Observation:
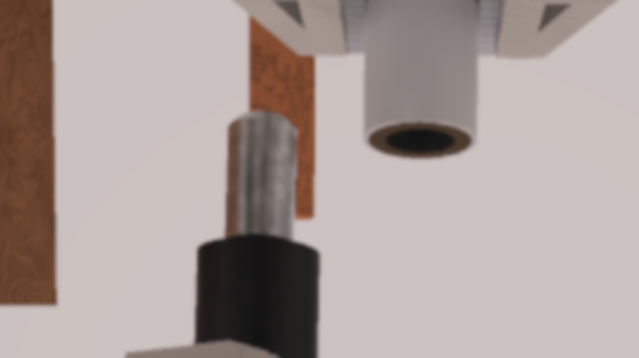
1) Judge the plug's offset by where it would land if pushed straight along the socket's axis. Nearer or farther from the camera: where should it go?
farther
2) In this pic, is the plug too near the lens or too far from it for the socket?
Too near
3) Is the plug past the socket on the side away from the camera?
No
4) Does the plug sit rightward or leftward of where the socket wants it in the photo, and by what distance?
Leftward, 13.2 mm
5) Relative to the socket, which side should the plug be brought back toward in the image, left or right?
Right
